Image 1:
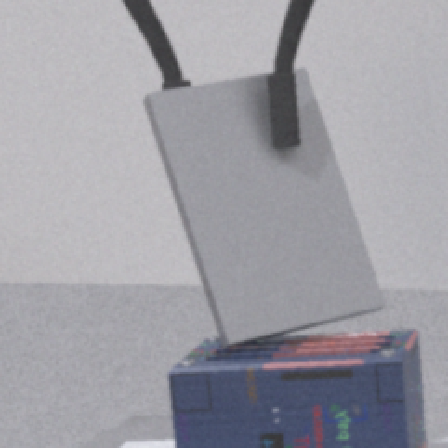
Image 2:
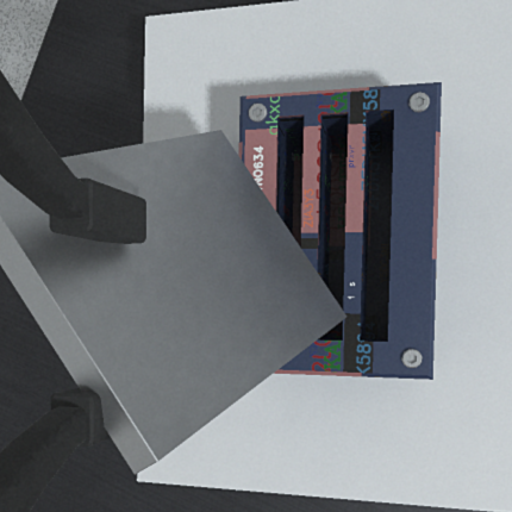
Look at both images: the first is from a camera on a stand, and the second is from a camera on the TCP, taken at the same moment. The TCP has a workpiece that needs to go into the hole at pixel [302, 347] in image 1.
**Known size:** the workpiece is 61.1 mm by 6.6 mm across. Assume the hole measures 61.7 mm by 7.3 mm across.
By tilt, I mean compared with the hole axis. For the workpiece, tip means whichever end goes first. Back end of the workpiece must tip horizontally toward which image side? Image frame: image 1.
Right
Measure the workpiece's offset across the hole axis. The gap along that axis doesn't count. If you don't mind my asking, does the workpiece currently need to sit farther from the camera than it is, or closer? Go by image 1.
closer
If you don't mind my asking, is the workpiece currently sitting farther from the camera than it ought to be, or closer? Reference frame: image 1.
farther
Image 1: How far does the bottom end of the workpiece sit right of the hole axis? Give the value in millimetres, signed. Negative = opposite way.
+2
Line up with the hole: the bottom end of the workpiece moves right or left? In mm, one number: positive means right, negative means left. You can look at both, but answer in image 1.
-2
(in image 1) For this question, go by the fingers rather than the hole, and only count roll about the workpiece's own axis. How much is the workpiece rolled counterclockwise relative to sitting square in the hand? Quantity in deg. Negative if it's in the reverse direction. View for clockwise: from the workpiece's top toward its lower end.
+30
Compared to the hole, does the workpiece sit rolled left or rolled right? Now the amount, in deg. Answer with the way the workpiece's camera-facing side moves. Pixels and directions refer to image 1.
right, 33 deg
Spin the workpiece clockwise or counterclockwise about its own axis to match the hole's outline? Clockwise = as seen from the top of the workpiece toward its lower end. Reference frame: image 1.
clockwise
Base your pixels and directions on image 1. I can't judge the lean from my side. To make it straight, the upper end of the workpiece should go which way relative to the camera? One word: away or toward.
toward
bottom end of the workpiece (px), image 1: [306, 327]
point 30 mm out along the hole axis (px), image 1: [295, 262]
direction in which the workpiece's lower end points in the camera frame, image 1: [0.33, 0.94, -0.11]
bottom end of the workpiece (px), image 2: [274, 229]
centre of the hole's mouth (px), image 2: [331, 227]
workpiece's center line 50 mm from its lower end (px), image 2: [179, 270]
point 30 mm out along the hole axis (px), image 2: [321, 211]
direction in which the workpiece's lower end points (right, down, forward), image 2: [0.55, -0.30, 0.78]
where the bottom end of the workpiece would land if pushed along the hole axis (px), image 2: [277, 230]
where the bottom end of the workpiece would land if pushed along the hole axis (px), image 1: [307, 339]
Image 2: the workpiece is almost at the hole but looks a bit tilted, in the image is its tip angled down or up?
its tip is angled up.
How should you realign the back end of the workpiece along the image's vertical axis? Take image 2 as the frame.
Tilt it up
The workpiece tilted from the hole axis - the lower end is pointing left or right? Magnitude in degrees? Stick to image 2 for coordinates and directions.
right, 17 deg
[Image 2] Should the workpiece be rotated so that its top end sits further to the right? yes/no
yes
